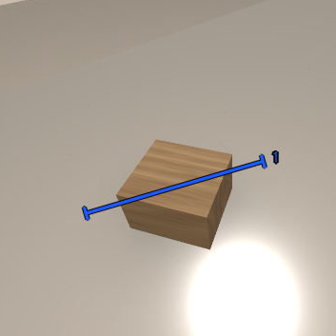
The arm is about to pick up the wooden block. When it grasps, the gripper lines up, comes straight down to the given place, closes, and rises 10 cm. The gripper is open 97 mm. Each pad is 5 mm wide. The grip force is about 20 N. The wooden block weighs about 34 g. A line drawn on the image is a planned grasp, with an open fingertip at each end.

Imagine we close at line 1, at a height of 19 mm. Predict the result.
It's held firmly, and lifts cleanly.
